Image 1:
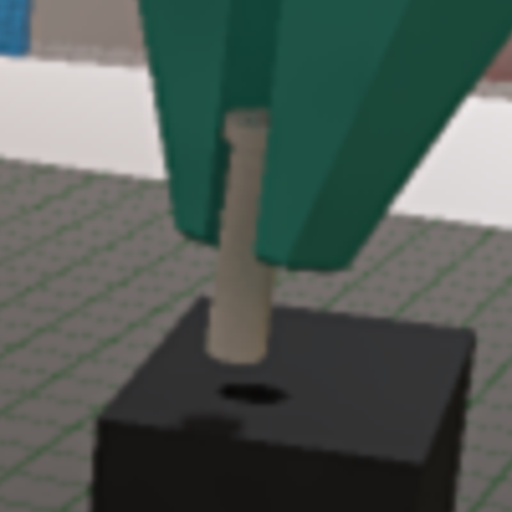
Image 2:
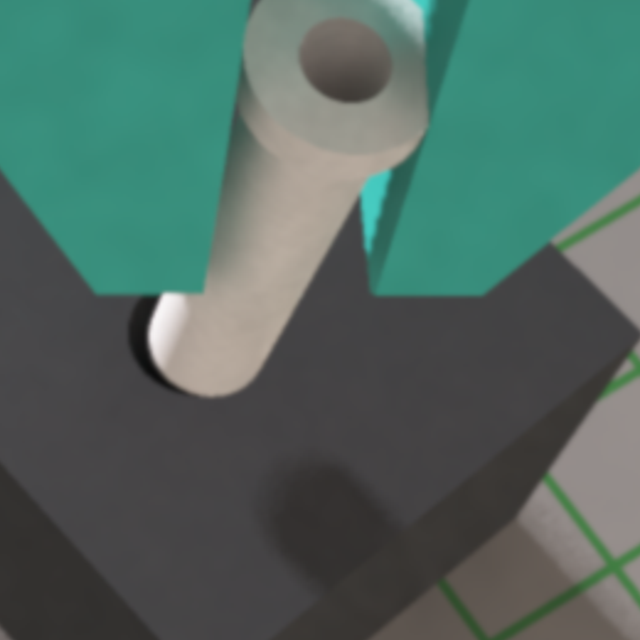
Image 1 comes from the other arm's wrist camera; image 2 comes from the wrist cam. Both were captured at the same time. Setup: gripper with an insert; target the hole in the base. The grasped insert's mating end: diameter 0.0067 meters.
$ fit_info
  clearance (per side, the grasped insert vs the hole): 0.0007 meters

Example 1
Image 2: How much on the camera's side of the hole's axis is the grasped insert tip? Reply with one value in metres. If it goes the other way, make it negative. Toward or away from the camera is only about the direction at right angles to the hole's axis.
0.003
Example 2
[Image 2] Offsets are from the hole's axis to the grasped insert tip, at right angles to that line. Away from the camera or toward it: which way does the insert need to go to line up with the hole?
away
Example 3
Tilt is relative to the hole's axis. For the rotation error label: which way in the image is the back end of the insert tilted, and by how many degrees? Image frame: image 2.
Right, 6°
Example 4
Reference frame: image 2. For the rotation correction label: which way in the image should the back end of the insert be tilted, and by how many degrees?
Left, 6°
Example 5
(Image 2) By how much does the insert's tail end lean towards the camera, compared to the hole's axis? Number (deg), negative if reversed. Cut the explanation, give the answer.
1
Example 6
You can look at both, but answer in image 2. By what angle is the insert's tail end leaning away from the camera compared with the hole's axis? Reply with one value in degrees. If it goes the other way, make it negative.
-1
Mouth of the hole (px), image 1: (253, 393)
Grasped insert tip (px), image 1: (235, 351)
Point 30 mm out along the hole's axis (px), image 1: (277, 138)
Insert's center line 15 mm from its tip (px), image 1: (252, 228)
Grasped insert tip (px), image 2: (207, 341)
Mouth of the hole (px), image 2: (194, 334)
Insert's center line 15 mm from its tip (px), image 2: (273, 208)
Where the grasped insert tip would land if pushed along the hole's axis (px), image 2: (197, 384)
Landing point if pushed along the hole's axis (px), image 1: (230, 397)
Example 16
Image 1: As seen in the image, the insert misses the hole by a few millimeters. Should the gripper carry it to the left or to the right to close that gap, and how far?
To the right, 2 mm
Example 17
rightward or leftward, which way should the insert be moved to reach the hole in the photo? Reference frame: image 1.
rightward
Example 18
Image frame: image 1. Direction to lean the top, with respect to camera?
Away from the camera.
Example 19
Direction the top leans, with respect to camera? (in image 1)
Toward the camera.
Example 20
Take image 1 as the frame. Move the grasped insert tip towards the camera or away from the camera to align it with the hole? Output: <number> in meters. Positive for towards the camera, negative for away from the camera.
-0.002
